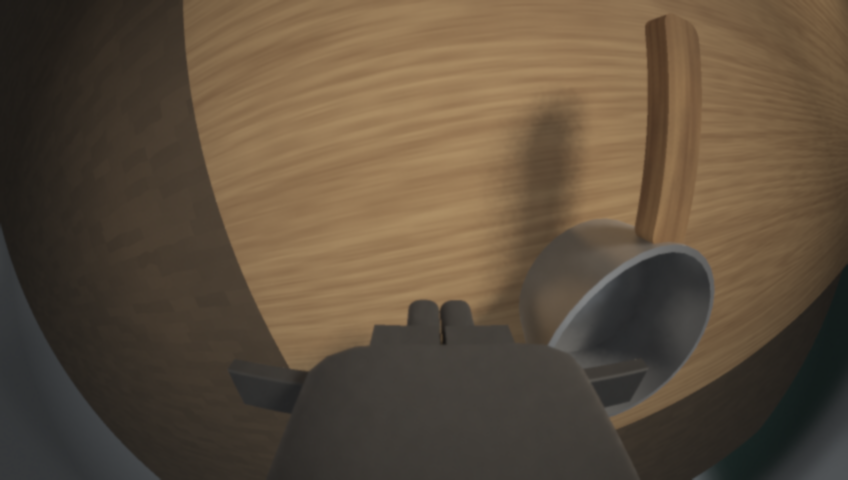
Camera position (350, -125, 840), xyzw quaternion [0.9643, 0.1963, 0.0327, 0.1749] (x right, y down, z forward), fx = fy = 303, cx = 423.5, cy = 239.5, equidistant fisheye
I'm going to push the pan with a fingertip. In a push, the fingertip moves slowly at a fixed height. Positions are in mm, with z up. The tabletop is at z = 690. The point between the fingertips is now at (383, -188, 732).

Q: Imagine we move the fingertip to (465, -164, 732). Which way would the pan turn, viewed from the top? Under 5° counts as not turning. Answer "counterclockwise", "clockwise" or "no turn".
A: no turn

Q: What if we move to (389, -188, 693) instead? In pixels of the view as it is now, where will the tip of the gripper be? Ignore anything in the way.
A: (447, 272)

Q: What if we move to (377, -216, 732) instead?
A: (403, 349)
